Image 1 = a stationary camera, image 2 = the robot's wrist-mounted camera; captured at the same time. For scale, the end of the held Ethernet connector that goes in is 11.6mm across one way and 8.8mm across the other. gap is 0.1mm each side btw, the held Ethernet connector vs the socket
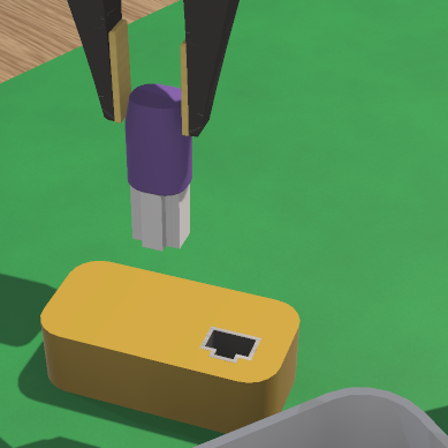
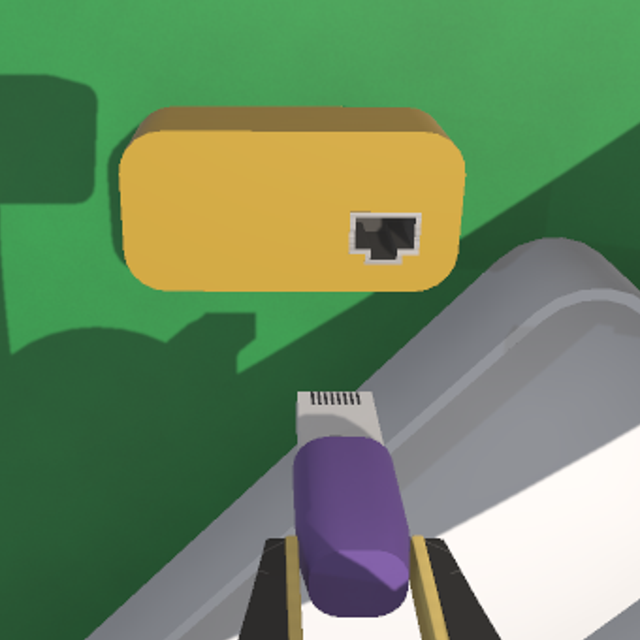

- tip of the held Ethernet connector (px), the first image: (161, 236)
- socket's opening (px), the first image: (230, 343)
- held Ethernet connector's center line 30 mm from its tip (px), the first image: (158, 120)
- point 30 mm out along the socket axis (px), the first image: (232, 251)
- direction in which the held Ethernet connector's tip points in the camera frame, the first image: [0.00, 0.74, 0.67]
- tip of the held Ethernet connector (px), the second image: (333, 408)
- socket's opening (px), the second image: (384, 233)
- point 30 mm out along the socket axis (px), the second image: (410, 303)
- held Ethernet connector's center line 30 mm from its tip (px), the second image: (353, 548)
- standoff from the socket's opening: 40.4 mm
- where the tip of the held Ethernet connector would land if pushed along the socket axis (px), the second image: (317, 292)
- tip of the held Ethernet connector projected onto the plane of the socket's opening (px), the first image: (165, 364)
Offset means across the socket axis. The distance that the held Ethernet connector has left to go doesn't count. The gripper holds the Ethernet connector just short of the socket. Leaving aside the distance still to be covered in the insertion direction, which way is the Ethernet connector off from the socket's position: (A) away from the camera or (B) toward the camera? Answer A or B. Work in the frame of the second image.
A
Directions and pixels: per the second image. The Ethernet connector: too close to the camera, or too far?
Too far
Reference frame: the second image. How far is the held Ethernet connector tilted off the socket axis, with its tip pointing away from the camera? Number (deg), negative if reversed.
1.3
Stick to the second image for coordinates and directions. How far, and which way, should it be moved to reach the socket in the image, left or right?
16.0 mm right
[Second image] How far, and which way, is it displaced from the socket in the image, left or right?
16.0 mm left
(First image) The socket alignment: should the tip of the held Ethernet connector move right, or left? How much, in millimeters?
right, 16.9 mm
